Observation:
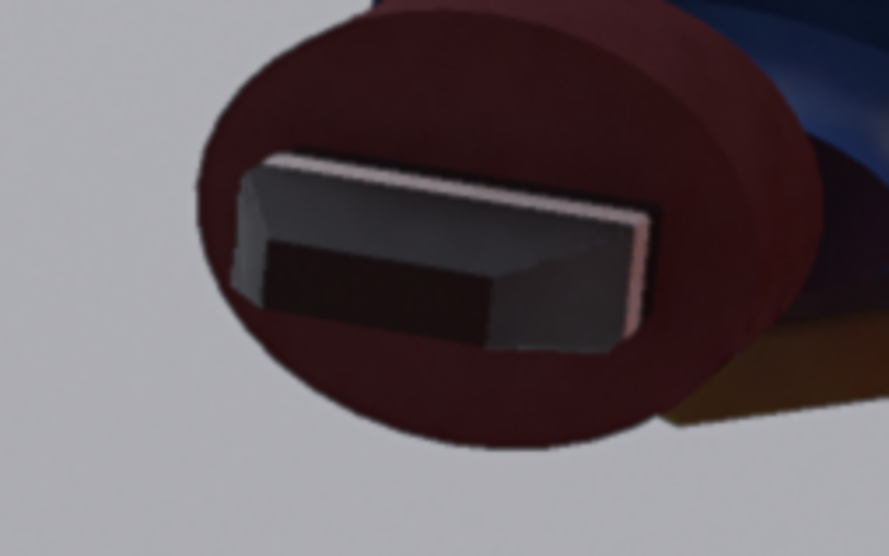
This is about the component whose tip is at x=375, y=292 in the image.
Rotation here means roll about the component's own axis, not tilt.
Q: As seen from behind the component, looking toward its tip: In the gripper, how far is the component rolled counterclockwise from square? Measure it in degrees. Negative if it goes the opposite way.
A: +13

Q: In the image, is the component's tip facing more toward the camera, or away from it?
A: toward
